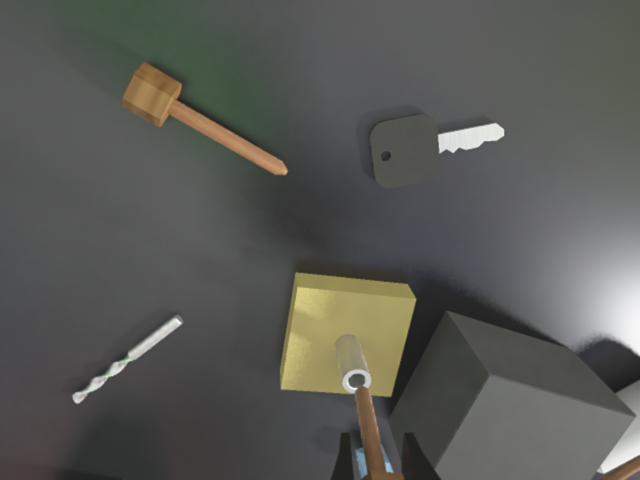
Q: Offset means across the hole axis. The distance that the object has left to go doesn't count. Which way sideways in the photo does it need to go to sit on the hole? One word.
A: left

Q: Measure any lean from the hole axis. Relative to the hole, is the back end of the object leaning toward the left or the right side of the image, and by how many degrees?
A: Toward the left side, 3 degrees

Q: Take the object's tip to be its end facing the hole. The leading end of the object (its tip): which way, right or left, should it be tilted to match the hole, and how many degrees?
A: Left, 3°

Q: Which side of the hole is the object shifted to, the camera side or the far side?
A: The camera side, 4 mm.

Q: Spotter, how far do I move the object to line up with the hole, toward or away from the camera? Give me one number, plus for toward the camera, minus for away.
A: -4 mm

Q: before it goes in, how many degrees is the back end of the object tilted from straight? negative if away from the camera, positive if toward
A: +3°

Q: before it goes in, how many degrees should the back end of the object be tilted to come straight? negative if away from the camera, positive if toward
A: -3°
